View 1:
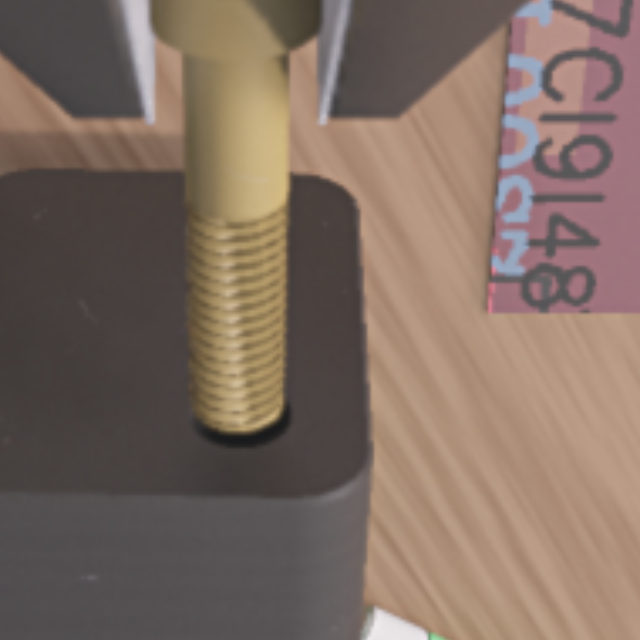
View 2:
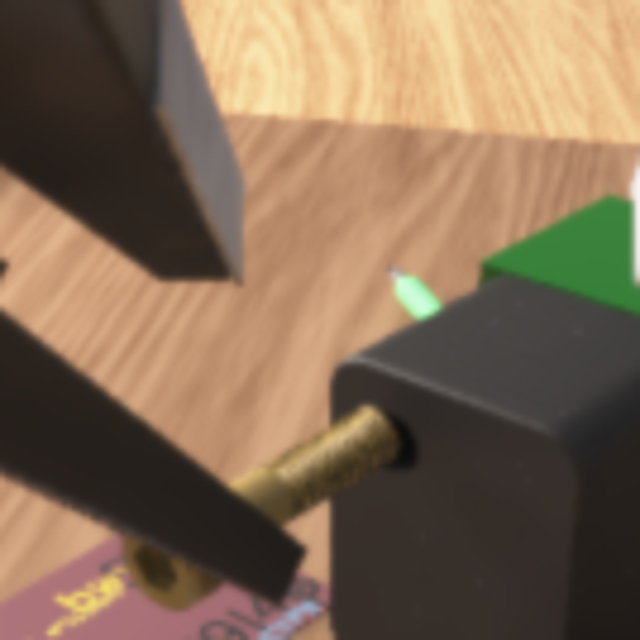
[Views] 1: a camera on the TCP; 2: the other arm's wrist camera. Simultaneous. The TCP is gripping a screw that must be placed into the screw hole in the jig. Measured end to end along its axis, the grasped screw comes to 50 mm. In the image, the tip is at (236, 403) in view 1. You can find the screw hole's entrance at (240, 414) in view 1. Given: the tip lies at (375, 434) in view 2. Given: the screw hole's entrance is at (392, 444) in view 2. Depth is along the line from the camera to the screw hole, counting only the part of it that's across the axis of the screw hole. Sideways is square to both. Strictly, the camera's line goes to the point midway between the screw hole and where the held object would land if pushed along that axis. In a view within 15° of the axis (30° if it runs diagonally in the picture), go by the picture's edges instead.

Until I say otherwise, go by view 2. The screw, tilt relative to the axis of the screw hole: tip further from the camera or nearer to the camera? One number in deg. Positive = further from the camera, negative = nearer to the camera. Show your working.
Tip at (375, 434)
50 mm back along its center line: (156, 565)
If it were straight, that would be at (155, 566)
The difference has a component of 0.4 px nearer to the camera
At about 4.0 px/mm, that's 0.4 / 4.0 = 0.1 mm
Its back end leans asin(0.1 / 50) = 0° that way
Final answer: 0
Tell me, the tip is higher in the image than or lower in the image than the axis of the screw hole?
Higher
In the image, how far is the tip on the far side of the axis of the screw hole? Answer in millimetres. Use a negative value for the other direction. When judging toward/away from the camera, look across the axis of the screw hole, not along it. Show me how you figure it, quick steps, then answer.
View 2: tip at (375, 434), screw hole at (392, 444)
View 1: tip at (236, 403), screw hole at (240, 414)
Let g be the gap along the axis, d the offset away from view 2's camera, and s the offset downward in view 2
s ≈ -2.7 mm
In view 2 it looks 1.5 mm out along the axis: 0.73 g + 0.69 d = 1.5
In view 1 it looks -0.4 mm across the axis (right is positive): 0.75 d - 0.66 s = -0.4
Solving: g = 4.8 mm, d = -2.9 mm
Final answer: -2.9
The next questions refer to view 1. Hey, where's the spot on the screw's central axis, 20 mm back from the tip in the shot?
(236, 243)
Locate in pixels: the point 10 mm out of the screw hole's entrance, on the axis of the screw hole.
(240, 341)
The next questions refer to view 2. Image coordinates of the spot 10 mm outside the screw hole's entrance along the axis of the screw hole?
(354, 467)
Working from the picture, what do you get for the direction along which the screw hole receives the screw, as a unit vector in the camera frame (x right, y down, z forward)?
[0.60, -0.41, 0.69]
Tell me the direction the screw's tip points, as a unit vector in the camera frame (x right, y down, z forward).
[0.60, -0.40, 0.69]
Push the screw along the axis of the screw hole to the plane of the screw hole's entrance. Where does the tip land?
(394, 423)
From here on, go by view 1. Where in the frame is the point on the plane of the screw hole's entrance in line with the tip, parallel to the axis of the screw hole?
(236, 438)
